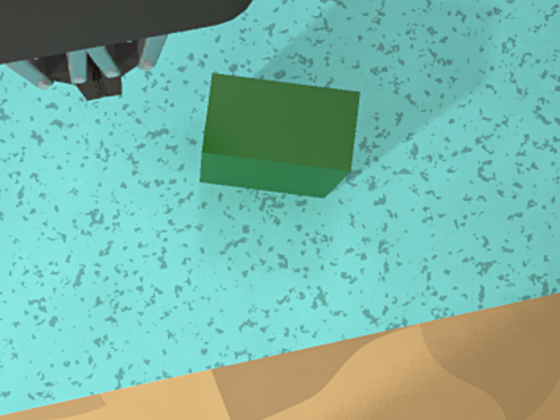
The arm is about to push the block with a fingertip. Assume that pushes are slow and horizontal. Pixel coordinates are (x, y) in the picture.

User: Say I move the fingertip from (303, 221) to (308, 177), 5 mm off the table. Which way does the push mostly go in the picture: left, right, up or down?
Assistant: up

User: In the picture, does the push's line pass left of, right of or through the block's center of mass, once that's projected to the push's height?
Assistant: Right of it

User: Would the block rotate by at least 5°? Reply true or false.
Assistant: true
